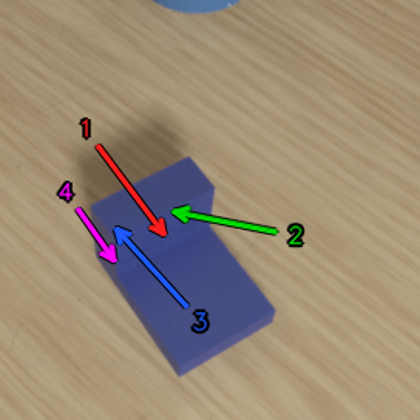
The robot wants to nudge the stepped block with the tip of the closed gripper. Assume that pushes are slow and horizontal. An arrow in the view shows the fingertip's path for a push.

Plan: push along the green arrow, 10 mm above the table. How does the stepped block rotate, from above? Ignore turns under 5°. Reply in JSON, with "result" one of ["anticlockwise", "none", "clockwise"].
{"result": "anticlockwise"}
